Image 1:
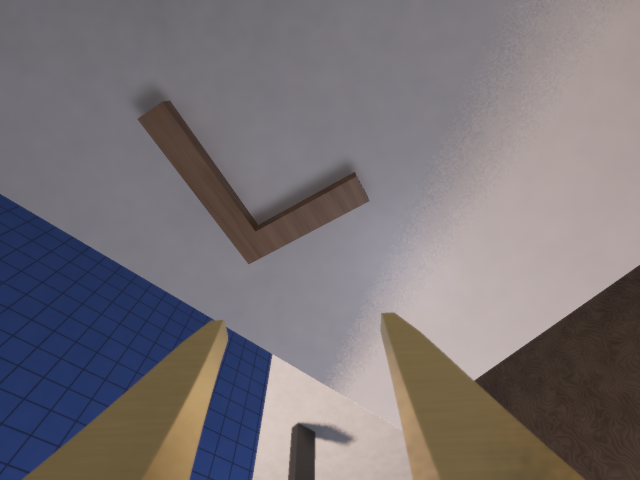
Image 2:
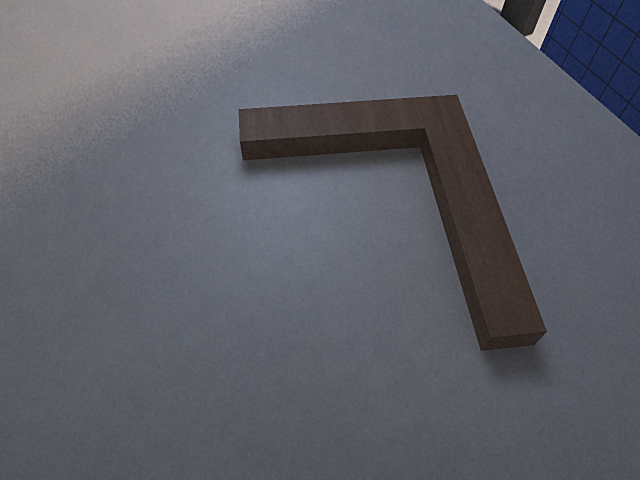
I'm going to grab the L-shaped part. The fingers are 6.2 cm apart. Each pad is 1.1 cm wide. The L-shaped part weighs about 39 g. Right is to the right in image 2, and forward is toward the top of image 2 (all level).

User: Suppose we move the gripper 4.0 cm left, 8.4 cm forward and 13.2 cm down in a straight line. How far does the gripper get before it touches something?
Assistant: All the way
